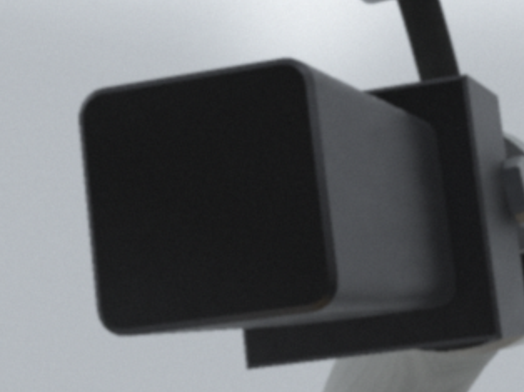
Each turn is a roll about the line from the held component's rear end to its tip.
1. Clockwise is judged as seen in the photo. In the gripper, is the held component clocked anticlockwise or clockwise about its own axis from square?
Clockwise
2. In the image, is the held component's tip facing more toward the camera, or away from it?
Toward
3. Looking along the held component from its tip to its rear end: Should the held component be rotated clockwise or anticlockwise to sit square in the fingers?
Anticlockwise
